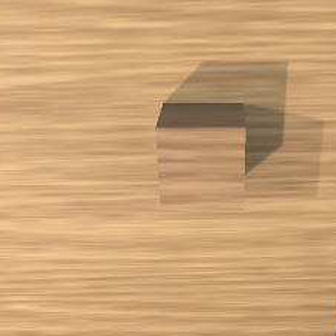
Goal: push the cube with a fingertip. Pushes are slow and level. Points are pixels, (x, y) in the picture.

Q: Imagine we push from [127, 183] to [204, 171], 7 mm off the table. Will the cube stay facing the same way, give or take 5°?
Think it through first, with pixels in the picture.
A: In the picture, it goes mostly right.
The center of mass is at [202, 155]. Projected to the push's height, it's at [203, 146].
The push's line passes below the center of mass.
Pushing right, below the center of mass, turns it counterclockwise.
Answer: No.
